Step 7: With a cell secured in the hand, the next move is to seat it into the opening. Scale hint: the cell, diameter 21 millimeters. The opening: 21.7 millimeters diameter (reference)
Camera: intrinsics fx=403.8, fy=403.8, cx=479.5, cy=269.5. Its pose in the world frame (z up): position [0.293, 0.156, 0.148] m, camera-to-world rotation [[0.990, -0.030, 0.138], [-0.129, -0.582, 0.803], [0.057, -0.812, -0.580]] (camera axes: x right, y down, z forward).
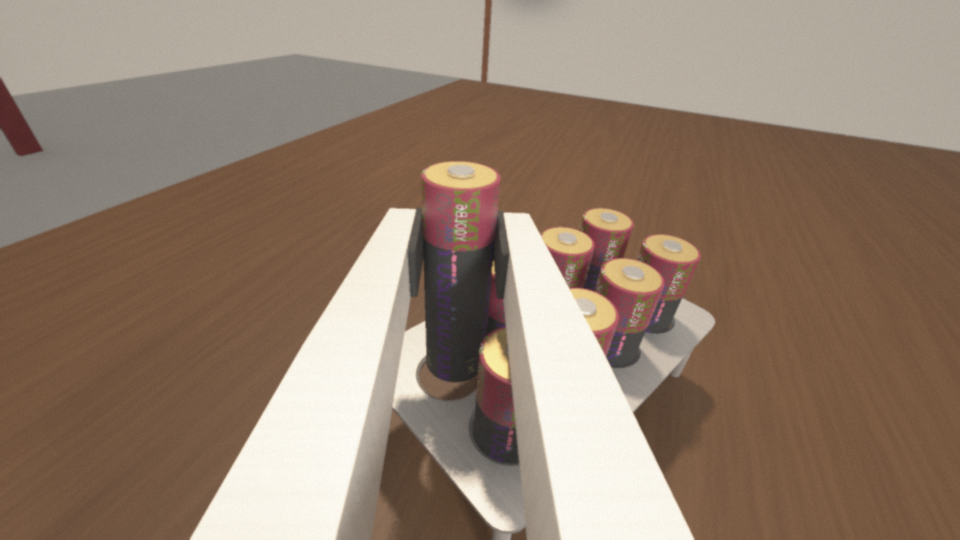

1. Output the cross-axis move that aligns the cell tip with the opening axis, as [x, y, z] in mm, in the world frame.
[-2.2, -5.0, 0.0]

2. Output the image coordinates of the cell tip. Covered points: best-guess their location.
(455, 360)

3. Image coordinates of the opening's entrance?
(450, 372)

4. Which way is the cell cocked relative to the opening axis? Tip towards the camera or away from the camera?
towards

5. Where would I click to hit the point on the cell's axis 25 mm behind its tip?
(457, 306)

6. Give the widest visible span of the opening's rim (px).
62

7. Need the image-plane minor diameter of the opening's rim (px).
49

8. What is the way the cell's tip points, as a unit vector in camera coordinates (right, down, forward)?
[-0.06, 0.83, 0.56]

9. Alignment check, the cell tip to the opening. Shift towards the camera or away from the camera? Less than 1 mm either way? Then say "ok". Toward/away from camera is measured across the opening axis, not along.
towards

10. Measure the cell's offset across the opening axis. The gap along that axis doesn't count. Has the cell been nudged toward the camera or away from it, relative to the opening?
Away from it

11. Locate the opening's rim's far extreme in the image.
(451, 349)

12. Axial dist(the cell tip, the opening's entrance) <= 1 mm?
yes

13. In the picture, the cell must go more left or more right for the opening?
More left

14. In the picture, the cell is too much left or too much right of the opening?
Too much right

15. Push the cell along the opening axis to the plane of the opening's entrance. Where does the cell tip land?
(455, 361)

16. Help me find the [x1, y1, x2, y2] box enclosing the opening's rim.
[419, 349, 480, 398]

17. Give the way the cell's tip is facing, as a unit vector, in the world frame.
[0.00, -0.03, -1.00]

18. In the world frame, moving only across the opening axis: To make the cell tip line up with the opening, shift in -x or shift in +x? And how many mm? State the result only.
2.2 mm -x

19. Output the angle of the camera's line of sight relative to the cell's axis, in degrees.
43
